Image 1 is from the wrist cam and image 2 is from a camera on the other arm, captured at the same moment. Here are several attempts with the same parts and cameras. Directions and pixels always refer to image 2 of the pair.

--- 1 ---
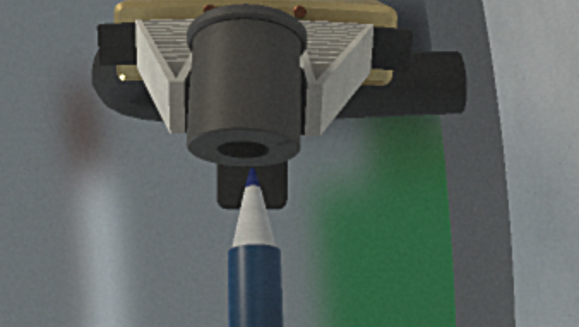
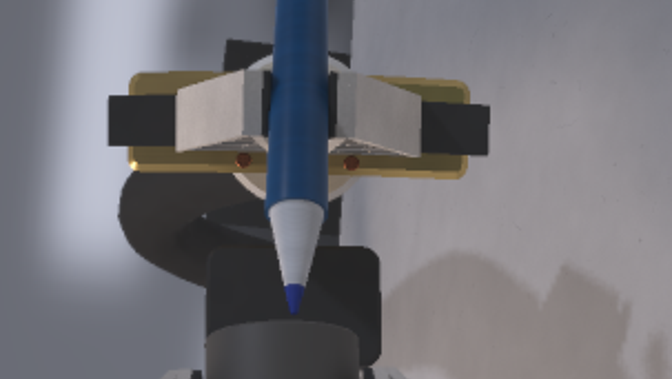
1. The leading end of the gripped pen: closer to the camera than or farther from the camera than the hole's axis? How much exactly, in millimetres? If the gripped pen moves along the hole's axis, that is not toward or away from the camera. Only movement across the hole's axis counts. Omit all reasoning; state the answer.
1.3 mm closer
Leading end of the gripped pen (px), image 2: (294, 313)
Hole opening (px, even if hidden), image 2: (281, 339)
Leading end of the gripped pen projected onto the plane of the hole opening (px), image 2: (294, 337)
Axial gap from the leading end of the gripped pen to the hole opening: 3.9 mm

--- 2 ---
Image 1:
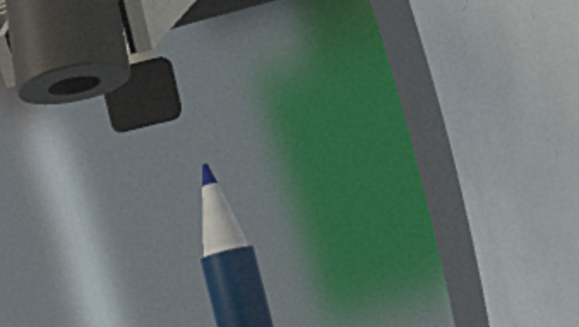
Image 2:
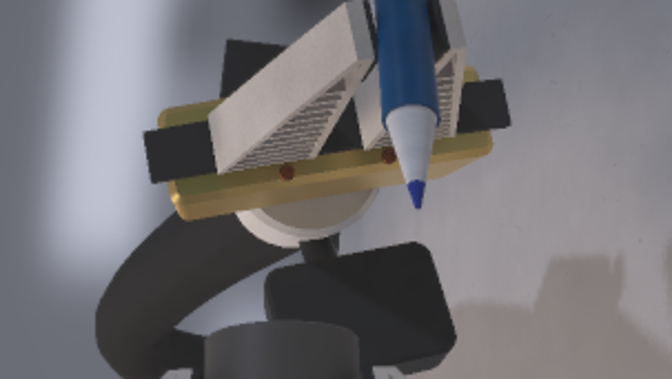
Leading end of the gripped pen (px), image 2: (418, 208)
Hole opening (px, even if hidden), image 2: (281, 339)
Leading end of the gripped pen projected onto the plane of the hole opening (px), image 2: (427, 336)
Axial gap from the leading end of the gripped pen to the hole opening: 22.6 mm

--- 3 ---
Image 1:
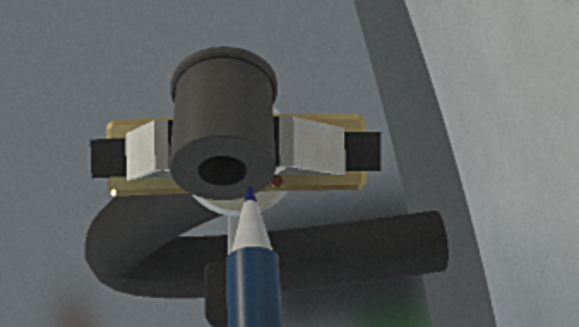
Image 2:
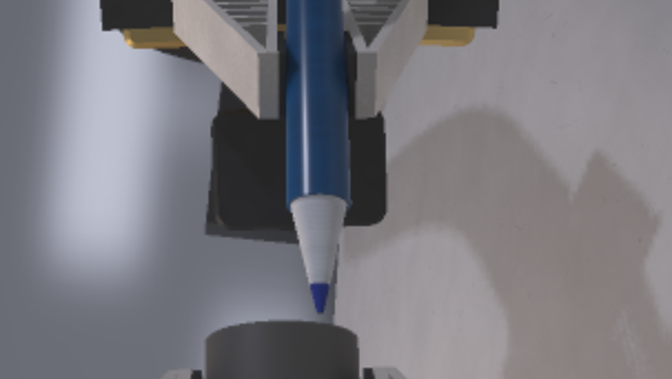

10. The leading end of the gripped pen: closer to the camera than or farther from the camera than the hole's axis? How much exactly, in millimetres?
1.3 mm closer
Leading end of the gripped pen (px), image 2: (320, 313)
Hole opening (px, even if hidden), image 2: (281, 339)
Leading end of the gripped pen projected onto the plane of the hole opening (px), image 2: (320, 336)
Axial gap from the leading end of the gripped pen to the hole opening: 3.9 mm
